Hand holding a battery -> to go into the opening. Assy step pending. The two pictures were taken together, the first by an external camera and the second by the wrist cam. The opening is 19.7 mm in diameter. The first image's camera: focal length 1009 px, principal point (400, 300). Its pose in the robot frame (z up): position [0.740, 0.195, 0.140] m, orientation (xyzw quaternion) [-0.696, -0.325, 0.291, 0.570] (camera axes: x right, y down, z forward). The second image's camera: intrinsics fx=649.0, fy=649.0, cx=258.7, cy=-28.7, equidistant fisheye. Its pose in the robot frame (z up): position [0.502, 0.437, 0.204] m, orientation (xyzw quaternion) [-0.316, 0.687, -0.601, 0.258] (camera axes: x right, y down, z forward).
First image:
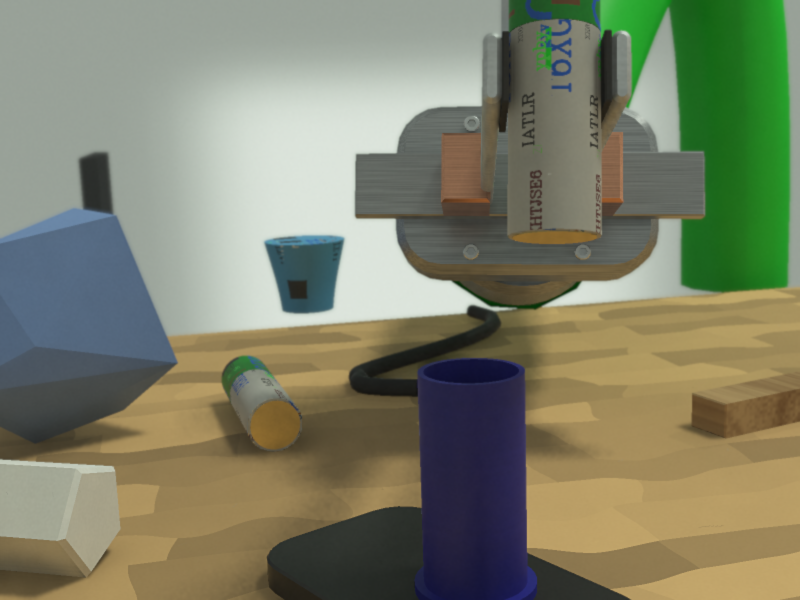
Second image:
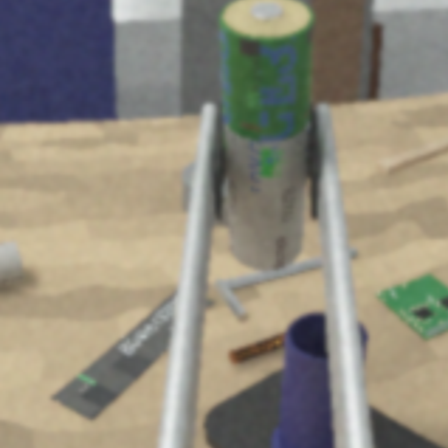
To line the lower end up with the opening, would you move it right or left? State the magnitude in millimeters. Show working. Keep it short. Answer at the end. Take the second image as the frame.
Lower end at (266, 244), opening at (327, 335)
Gap along the axis ≈ 27.4 mm
Pushed straight in, it lands at (263, 327)
Its miss has a component of 64.5 px left
Scale that way ≈ 3.77 px/mm
Offset = 64.5 / 3.77 = 17.1 mm
=> 17.1 mm right

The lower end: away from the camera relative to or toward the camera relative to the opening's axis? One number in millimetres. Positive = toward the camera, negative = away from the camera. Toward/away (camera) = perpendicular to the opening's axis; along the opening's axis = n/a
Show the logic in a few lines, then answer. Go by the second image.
The second image: lower end at (266, 244), opening at (327, 335)
The first image: lower end at (554, 238), opening at (471, 370)
Let g be the gap along the axis, d the offset away from the second image's camera, and s the offset to the right in the second image
s ≈ -17.1 mm
In the second image it looks 21.5 mm out along the axis: 0.77 g + 0.64 d + 0.04 s = 21.5
In the first image it looks 25.7 mm out along the axis: 0.97 g - 0.25 d + 0.02 s = 25.7
Solving: g = 27.3 mm, d = 1.8 mm
=> -1.8

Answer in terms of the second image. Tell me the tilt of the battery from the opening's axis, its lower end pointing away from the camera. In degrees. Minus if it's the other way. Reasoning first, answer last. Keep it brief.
If it were straight, the battery would be seen about 58° from end-on
It's seen about 42° from end-on
Its upper end leans 58 - 42 = 16° toward the camera, so its lower end points away from the camera
=> 16

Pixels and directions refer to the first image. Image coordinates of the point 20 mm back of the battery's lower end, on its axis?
(554, 138)

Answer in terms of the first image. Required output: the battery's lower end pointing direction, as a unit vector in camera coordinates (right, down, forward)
[-0.01, 1.00, -0.09]

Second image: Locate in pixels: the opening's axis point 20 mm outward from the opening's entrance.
(332, 276)

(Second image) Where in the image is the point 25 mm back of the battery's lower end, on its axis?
(266, 171)

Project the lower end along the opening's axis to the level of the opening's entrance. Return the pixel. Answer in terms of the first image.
(555, 373)
